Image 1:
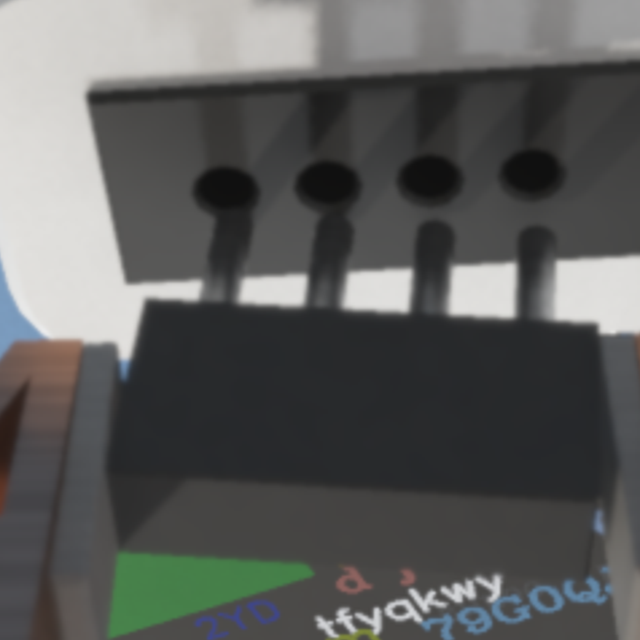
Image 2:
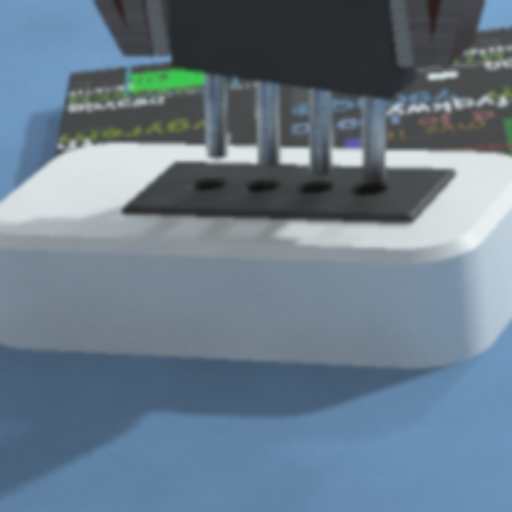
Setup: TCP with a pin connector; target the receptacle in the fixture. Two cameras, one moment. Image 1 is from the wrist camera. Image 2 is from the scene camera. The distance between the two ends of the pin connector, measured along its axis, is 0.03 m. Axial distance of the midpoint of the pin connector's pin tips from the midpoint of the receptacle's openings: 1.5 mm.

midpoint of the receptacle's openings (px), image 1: (379, 183)
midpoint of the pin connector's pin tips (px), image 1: (385, 232)
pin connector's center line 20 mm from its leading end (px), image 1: (363, 417)
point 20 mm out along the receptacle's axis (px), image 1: (384, 364)
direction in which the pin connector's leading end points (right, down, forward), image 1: [0.07, -0.74, 0.67]
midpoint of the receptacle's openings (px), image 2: (288, 186)
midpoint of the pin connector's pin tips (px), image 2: (295, 167)
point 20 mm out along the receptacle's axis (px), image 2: (271, 46)
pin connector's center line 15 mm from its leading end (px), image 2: (293, 63)
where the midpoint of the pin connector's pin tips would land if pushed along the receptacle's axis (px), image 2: (296, 177)
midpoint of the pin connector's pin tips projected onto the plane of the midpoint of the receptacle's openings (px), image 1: (384, 219)
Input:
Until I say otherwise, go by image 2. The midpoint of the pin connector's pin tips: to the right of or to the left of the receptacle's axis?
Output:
right
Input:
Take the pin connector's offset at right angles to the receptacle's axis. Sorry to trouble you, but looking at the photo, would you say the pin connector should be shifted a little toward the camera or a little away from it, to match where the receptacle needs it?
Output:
toward
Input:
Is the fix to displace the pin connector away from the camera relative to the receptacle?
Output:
No
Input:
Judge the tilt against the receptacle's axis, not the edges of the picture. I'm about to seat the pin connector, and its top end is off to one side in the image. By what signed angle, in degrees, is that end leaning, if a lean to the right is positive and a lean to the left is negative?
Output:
5°
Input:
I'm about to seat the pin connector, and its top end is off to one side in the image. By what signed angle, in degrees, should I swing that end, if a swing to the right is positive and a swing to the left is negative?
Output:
-5°
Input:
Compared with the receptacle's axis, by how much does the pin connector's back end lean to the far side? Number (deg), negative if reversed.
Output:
-2
